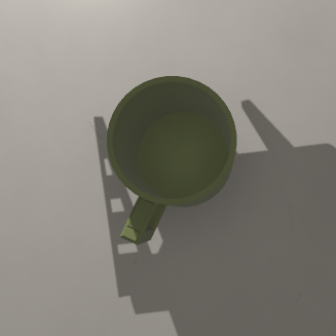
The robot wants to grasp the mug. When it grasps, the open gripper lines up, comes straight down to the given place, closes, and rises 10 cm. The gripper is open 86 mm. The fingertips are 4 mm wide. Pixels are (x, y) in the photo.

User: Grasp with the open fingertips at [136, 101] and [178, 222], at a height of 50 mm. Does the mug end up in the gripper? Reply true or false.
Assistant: true
